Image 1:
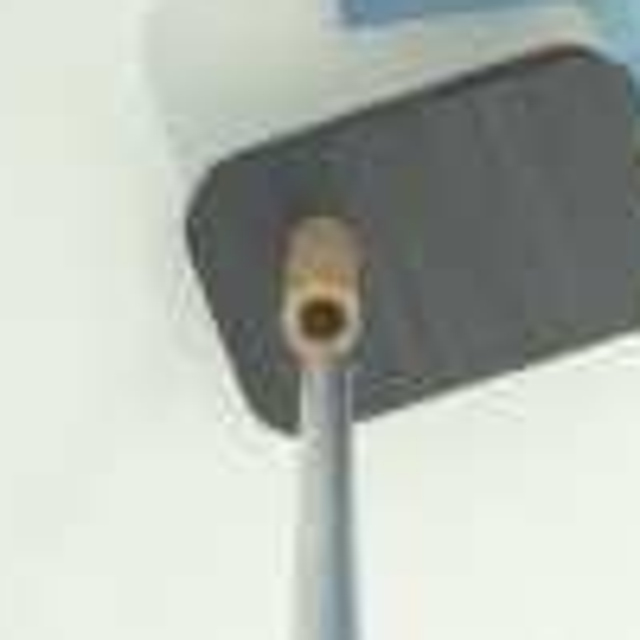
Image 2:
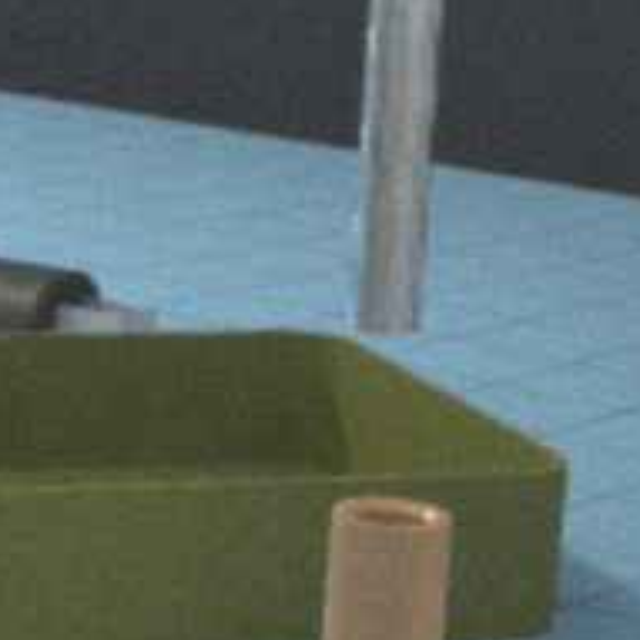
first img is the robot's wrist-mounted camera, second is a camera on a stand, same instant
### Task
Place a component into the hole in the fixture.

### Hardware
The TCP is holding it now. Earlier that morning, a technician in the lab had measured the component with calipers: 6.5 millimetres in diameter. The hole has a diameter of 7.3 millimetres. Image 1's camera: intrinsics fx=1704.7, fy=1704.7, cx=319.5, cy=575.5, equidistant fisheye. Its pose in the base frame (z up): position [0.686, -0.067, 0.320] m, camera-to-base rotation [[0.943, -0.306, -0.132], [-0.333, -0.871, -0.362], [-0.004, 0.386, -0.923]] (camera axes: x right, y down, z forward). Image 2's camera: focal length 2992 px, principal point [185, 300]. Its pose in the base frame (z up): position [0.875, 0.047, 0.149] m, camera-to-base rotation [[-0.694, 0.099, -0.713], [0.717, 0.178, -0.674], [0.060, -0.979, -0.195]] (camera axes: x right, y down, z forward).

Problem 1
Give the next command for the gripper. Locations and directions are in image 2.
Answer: Move the component 2.1 mm right and 1.7 mm to the near side. Then push it straight in.
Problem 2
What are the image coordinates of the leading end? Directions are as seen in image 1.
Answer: [327, 369]
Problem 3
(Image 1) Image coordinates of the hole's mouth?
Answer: [320, 321]
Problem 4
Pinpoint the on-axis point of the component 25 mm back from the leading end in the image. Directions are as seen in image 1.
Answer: [327, 424]
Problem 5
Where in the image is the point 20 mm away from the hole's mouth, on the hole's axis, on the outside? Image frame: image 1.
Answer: [320, 357]
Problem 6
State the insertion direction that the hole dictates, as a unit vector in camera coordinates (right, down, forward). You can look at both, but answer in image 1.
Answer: [0.00, -0.39, 0.92]
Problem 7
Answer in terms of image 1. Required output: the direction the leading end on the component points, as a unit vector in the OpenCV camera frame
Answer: [0.00, -0.39, 0.92]
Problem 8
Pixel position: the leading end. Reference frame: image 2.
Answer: [383, 328]
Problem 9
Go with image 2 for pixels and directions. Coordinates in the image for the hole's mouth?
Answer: [392, 513]
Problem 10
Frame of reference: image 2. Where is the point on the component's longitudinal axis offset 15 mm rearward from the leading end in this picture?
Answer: [395, 169]
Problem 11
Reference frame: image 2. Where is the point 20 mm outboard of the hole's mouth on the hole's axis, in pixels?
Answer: [408, 304]
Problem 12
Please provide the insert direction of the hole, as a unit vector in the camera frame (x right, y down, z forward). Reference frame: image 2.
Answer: [-0.06, 0.98, 0.19]
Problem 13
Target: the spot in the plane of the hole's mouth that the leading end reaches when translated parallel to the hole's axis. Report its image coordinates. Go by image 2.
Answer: [369, 507]
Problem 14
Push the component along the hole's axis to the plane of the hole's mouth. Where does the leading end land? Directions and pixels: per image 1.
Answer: [327, 338]
